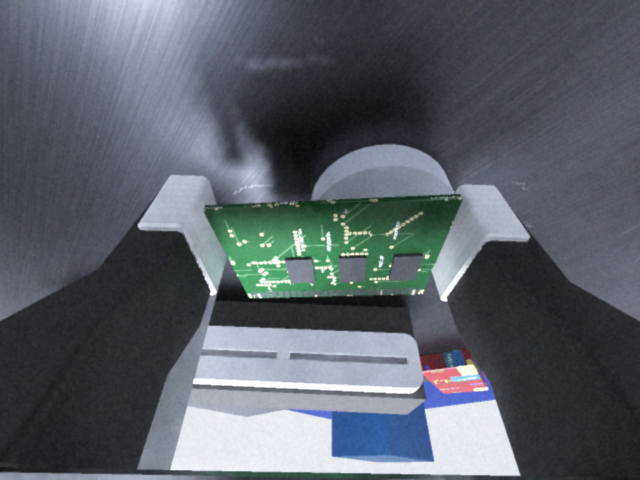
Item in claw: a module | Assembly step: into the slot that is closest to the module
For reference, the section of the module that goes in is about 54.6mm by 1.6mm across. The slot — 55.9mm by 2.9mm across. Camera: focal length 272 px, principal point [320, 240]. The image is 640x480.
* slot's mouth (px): [348, 357]
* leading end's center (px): [334, 294]
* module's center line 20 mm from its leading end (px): [332, 255]
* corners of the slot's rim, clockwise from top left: [290, 352], [407, 357], [408, 363], [289, 358]
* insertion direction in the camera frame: [0.00, 0.67, 0.74]
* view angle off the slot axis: 19°
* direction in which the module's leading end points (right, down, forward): [0.07, 0.65, 0.75]
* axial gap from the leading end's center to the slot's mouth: 57.6 mm
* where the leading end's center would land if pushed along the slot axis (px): [329, 356]
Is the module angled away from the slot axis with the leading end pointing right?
yes
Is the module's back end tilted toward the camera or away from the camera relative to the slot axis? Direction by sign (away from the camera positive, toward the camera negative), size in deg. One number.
-2
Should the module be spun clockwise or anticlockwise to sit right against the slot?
clockwise
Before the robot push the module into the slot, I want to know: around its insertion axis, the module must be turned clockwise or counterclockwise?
Clockwise
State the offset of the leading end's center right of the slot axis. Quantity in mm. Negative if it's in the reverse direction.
-8.9
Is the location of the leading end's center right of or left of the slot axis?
left
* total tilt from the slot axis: 4°
